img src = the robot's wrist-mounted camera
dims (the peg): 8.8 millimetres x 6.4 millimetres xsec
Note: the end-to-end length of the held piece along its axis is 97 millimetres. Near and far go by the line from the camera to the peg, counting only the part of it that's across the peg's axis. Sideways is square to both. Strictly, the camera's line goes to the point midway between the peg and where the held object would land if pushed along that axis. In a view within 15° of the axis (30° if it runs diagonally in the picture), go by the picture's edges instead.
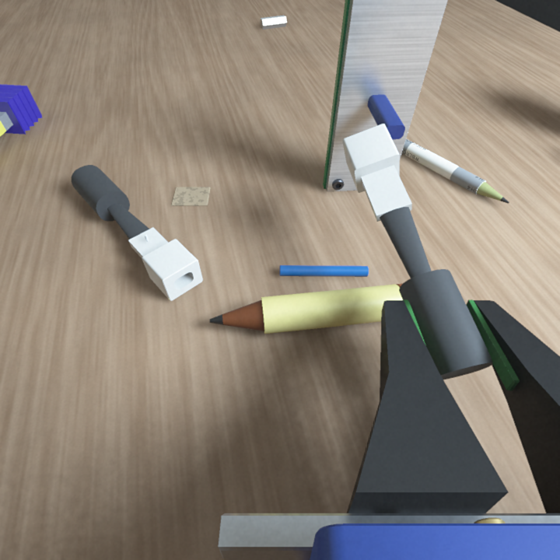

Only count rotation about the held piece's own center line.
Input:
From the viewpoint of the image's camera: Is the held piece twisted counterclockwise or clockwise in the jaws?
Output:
counterclockwise
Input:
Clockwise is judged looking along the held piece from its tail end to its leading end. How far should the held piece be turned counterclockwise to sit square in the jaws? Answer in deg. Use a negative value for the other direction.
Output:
-16.8
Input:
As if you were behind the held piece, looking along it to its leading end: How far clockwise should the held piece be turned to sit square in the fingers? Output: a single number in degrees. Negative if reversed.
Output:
+16.8
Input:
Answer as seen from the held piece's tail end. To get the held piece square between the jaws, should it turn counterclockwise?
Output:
no
